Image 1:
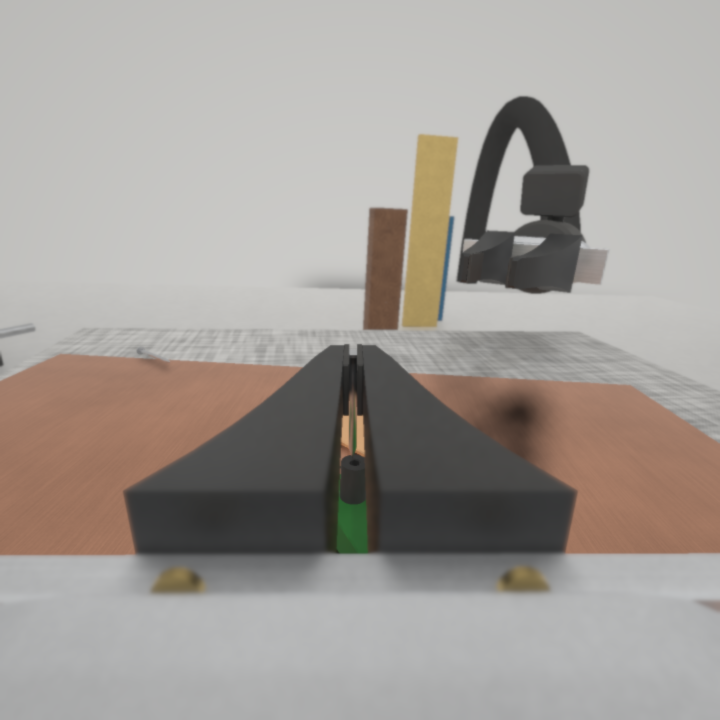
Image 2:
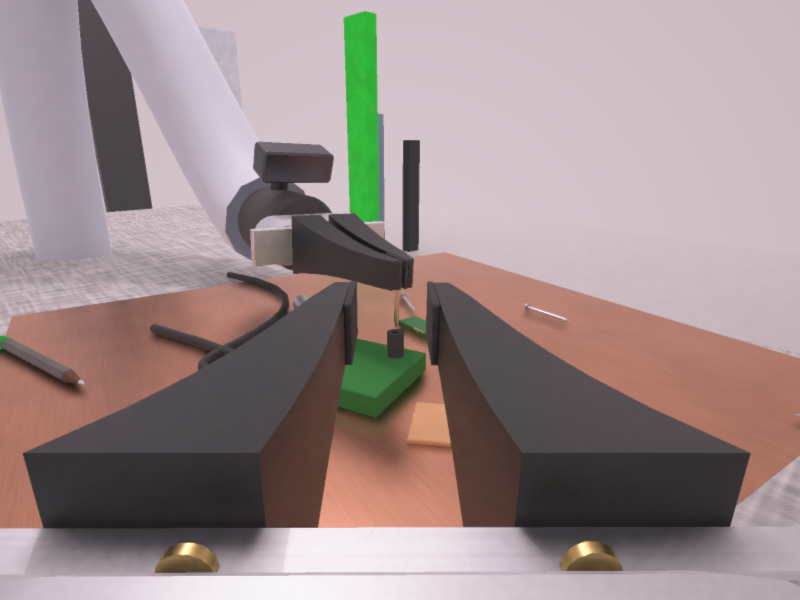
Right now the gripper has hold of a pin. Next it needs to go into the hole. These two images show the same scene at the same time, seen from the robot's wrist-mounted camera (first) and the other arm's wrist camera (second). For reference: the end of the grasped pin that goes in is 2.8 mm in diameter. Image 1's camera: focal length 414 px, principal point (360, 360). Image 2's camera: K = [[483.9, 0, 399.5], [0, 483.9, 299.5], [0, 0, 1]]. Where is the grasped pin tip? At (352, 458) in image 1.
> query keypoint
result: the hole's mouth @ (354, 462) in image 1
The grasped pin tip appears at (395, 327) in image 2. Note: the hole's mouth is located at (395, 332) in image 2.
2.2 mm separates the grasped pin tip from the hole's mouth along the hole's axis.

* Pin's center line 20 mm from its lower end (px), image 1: (352, 406)
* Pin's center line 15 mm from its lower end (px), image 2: (397, 302)
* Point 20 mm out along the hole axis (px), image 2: (395, 298)
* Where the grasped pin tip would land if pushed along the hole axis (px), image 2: (395, 331)
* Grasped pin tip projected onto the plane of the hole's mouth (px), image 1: (352, 463)
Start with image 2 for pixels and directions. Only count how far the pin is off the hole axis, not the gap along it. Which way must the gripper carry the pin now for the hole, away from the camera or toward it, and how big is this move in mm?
Toward the camera, 1 mm.
